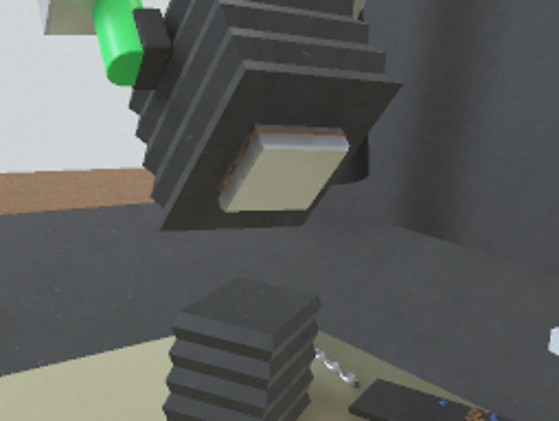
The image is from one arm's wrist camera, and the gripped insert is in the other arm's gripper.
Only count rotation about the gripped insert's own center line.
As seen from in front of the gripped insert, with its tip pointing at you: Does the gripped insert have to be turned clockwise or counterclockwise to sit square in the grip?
Counterclockwise

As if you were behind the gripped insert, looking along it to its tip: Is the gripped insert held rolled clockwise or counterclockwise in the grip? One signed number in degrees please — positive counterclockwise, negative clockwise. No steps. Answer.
7

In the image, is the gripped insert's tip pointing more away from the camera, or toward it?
Toward

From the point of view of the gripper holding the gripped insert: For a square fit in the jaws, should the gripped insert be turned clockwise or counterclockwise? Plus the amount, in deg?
Clockwise, 7 degrees
